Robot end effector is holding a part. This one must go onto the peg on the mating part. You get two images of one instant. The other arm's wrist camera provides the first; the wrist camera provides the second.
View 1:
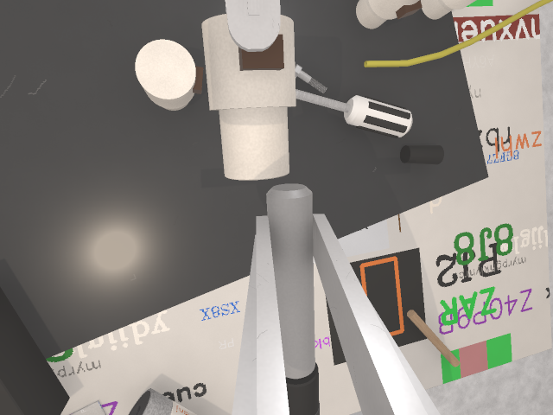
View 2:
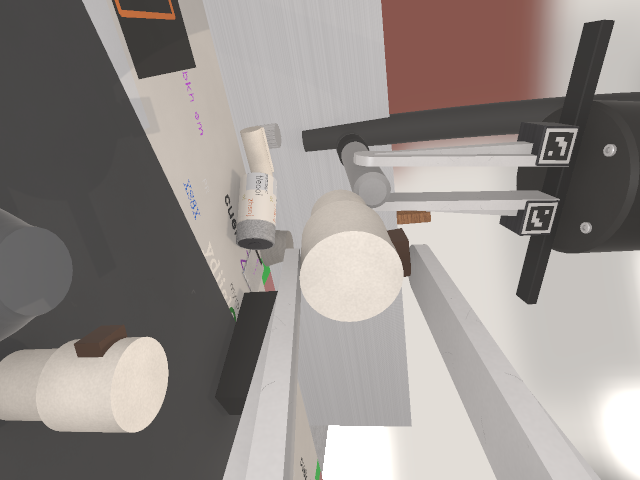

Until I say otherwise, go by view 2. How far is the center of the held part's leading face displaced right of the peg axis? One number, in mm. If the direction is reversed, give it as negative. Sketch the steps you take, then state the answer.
Leading end at [339, 217], peg at [372, 192]
Gap along the axis ≈ 2.7 mm
Pushed straight on, it lands at [339, 215]
Its miss has a component of 38.8 px left
Scale that way ≈ 2.52 px/mm
Offset = 38.8 / 2.52 = 15.4 mm
Answer: -15.4
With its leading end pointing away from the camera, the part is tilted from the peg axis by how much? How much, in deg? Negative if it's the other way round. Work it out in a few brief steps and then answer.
Leading end at [339, 217]
30 mm back along its center line: [346, 250]
If it were straight, that would be at [346, 250]
The difference has a component of 0.0 px away from the camera
At about 2.76 px/mm, that's 0.0 / 2.76 = 0.0 mm
Its tail end leans asin(0.0 / 30) = 0° that way
Answer: 0
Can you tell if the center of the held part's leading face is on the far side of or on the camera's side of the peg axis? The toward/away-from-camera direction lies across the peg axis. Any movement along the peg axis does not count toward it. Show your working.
View 2: leading end at [339, 217], peg at [372, 192]
View 1: leading end at [257, 174], peg at [288, 187]
Let g be the gap along the axis, d the offset away from view 2's camera, and s the offset to the right in view 2
s ≈ -15.4 mm
In view 2 it looks 3.3 mm out along the axis: 0.33 g + 0.93 d + 0.14 s = 3.3
In view 1 it looks 5.1 mm out along the axis: 0.98 g - 0.09 d - 0.19 s = 5.1
Solving: g = 2.7 mm, d = 4.9 mm
Answer: far side
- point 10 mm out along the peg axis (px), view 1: [287, 156]
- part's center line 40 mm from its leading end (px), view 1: [249, 53]
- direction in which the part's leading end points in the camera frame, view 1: [0.04, 0.96, 0.26]
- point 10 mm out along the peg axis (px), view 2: [376, 200]
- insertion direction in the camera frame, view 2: [-0.03, -0.40, 0.92]
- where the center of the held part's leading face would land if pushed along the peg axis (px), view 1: [257, 181]
